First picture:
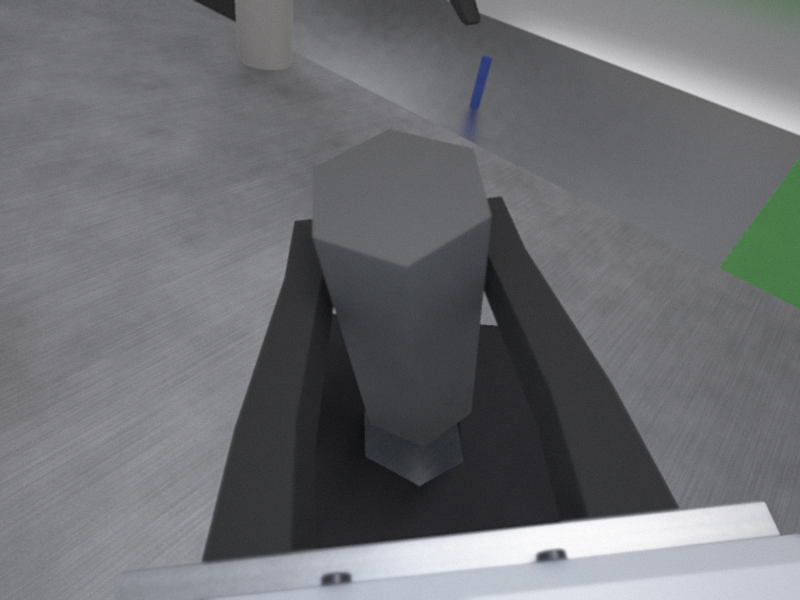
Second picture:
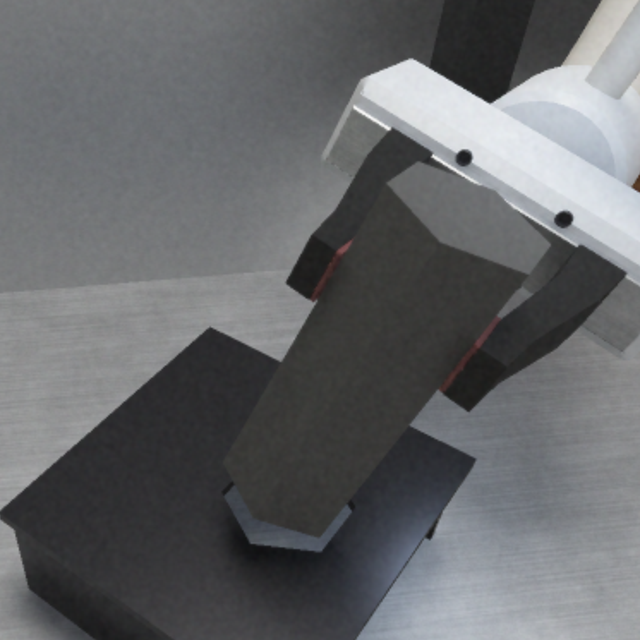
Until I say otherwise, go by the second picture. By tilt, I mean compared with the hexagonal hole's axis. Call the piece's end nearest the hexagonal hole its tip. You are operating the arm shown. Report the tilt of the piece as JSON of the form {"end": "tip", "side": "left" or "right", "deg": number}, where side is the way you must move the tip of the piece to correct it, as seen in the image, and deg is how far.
{"end": "tip", "side": "right", "deg": 18}

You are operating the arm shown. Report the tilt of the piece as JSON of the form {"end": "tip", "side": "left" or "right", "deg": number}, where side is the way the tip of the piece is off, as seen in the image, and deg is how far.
{"end": "tip", "side": "left", "deg": 18}

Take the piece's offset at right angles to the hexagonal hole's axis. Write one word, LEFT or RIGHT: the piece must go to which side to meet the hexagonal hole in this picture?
RIGHT

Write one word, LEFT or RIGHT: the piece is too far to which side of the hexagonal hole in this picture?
LEFT

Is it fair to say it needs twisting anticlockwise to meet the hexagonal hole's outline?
No

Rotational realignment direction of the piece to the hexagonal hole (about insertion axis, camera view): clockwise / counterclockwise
clockwise

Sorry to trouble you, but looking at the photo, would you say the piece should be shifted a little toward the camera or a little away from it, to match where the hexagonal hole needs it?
away

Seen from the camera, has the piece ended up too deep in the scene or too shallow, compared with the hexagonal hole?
Too shallow

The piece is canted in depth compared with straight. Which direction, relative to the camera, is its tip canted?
Toward the camera

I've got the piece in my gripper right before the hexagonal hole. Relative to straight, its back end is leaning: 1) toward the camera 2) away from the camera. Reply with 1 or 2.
2
